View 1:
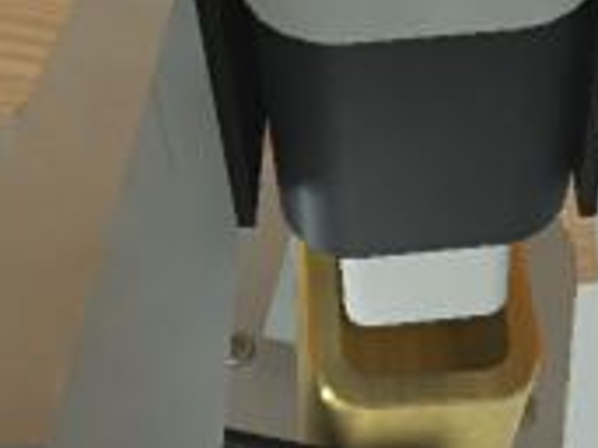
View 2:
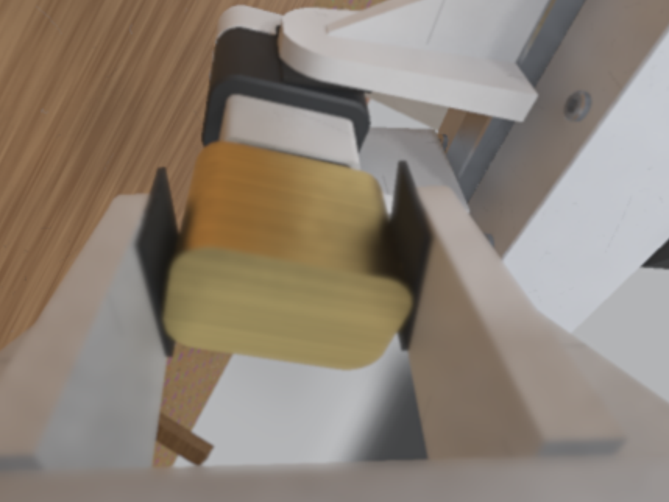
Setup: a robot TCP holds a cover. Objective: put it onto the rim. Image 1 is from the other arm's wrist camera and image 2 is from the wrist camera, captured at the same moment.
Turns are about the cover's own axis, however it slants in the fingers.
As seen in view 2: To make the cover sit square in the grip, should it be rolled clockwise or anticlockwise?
Anticlockwise
